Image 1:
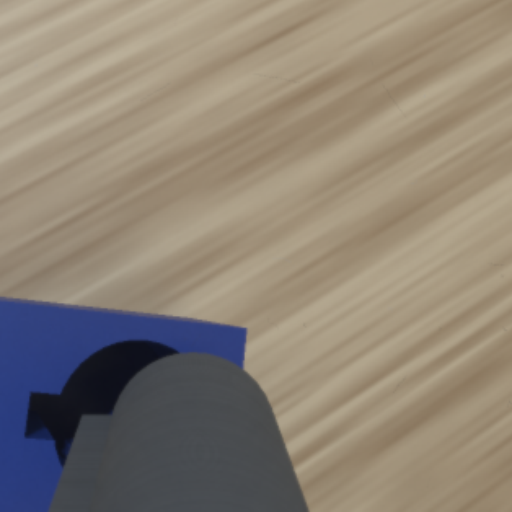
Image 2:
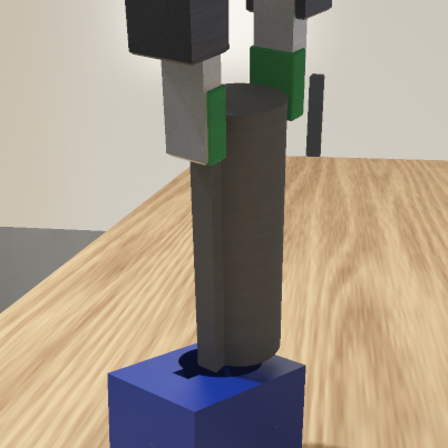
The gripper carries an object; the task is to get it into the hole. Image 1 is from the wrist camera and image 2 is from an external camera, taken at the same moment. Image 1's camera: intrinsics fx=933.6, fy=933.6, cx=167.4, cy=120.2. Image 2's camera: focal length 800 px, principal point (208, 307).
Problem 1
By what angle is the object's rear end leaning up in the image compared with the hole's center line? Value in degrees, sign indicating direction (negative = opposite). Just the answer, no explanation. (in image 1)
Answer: -8

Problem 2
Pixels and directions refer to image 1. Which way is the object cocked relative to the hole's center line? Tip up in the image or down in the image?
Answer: Up

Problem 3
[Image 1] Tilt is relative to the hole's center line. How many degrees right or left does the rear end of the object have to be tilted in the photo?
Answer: 13° right.

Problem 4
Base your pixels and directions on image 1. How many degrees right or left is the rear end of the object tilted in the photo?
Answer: 13° left.

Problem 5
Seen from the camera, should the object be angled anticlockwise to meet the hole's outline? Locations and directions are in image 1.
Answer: No

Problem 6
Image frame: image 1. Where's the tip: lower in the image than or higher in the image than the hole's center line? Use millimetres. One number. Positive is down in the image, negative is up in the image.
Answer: +2.1

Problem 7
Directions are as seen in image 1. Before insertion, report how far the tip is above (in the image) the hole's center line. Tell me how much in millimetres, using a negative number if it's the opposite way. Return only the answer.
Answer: -2.1

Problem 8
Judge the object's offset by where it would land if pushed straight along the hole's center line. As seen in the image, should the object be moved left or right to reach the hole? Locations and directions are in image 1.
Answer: Left

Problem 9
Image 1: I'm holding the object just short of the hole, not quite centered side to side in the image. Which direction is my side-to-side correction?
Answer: Leftward.
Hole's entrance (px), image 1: (136, 424)
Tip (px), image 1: (193, 436)
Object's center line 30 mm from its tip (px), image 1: (195, 485)
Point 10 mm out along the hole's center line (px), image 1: (144, 431)
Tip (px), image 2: (239, 341)
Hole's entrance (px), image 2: (220, 361)
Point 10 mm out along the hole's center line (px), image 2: (220, 340)
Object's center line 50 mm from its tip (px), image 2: (238, 245)
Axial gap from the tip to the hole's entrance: 6.5 mm
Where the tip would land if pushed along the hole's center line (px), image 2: (239, 354)
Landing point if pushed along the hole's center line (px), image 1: (186, 431)

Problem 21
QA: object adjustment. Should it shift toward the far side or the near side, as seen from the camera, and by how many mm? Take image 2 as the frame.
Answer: Near side, 8.2 mm

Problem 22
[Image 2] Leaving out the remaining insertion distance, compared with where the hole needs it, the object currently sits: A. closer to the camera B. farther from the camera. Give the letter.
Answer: B

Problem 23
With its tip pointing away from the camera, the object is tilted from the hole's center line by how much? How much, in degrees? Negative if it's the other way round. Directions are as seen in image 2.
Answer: +15
